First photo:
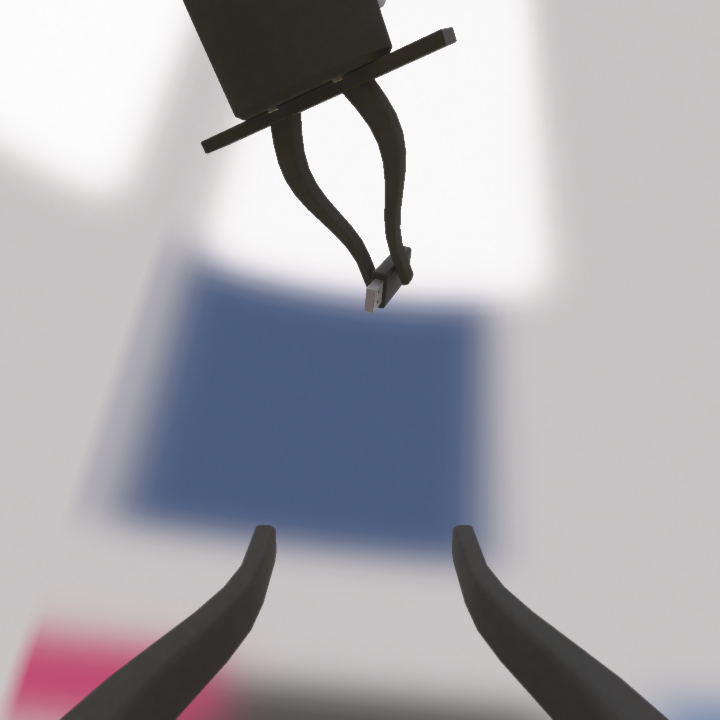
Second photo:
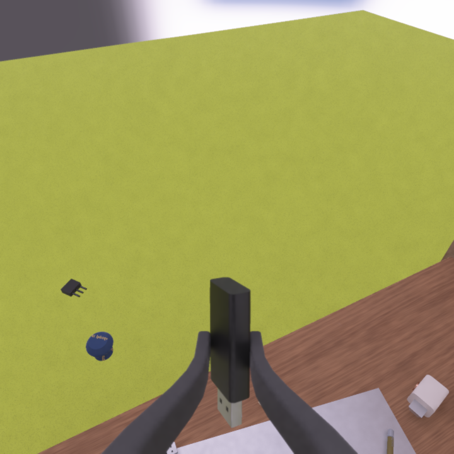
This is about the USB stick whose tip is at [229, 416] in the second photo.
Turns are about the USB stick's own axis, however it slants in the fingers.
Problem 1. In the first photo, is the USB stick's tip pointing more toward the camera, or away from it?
toward
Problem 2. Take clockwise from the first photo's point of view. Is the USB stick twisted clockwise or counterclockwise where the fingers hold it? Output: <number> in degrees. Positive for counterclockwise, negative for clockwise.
-27
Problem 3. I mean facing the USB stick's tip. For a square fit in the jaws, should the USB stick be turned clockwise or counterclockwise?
counterclockwise
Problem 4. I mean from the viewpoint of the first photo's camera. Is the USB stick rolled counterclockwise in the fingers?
no
